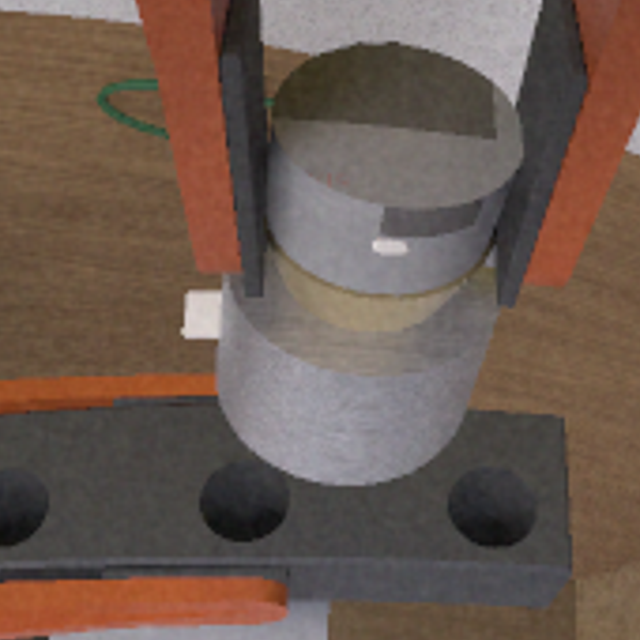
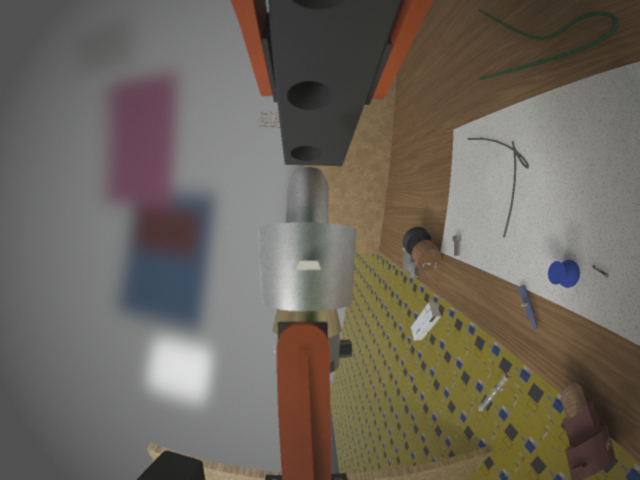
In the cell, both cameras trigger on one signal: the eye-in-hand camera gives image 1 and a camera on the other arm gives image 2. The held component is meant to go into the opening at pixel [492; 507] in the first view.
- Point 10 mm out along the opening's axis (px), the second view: (306, 169)
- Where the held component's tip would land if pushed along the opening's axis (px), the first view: (328, 500)
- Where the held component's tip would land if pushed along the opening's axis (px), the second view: (308, 120)
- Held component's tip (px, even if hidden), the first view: (329, 441)
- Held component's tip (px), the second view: (307, 171)
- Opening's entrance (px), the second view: (306, 153)
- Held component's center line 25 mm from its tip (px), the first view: (344, 370)
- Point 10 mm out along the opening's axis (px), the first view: (501, 487)
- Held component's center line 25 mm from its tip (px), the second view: (307, 231)
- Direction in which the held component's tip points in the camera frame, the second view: [0.00, -1.00, 0.08]

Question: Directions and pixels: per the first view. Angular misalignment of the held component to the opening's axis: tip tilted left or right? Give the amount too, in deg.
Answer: 5° left
